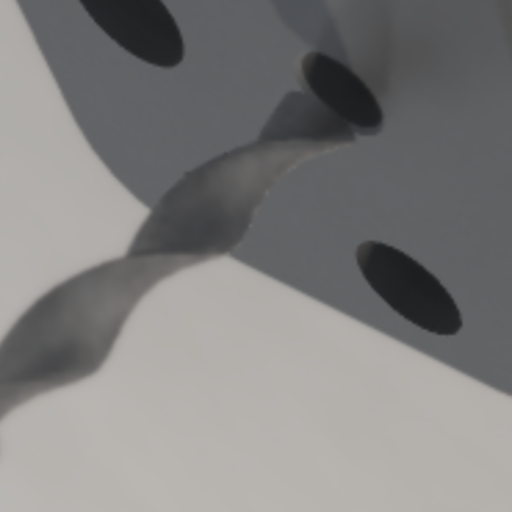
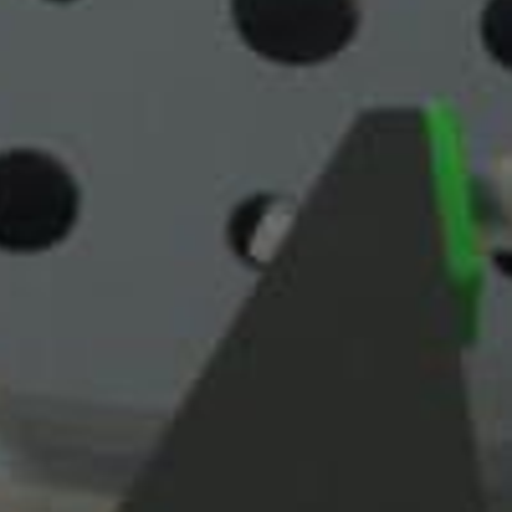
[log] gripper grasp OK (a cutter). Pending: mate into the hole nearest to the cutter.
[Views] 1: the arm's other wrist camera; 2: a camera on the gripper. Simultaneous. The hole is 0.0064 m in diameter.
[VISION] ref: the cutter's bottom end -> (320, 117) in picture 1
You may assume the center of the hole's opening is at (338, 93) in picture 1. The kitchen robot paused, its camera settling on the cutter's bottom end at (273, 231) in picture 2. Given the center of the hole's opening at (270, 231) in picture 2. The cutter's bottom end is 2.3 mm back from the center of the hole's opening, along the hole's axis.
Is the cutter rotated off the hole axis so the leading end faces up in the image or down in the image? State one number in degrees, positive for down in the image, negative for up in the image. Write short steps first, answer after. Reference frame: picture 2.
Leading end at (273, 231)
30 mm back along its center line: (408, 216)
If it were straight, that would be at (278, 120)
The difference has a component of 90.1 px down in the image
At about 14.91 px/mm, that's 90.1 / 14.91 = 6.0 mm
Its back end leans asin(6.0 / 30) = 12° that way, so its leading end points up in the image
=> -12
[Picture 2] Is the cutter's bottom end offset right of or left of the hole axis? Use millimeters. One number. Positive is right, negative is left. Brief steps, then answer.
Leading end at (273, 231), hole at (270, 231)
Gap along the axis ≈ 2.3 mm
Pushed straight in, it lands at (273, 238)
Its miss has a component of 2.6 px right
Scale that way ≈ 12.91 px/mm
Offset = 2.6 / 12.91 = 0.2 mm
=> 0.2
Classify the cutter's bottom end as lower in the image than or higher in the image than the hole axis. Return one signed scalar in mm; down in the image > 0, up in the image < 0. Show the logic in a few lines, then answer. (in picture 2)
Leading end at (273, 231), hole at (270, 231)
Gap along the axis ≈ 2.3 mm
Pushed straight in, it lands at (273, 238)
Its miss has a component of 7.3 px down in the image
Scale that way ≈ 12.12 px/mm
Offset = 7.3 / 12.12 = 0.6 mm
=> 0.6
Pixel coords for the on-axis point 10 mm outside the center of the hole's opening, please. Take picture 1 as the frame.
(232, 201)
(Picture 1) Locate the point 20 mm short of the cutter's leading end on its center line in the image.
(125, 285)
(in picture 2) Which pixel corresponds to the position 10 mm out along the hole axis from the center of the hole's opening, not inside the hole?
(271, 199)
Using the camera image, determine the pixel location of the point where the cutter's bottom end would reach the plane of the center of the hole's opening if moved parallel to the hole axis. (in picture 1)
(344, 93)
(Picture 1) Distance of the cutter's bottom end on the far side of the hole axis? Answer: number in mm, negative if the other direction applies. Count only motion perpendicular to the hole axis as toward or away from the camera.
-0.6
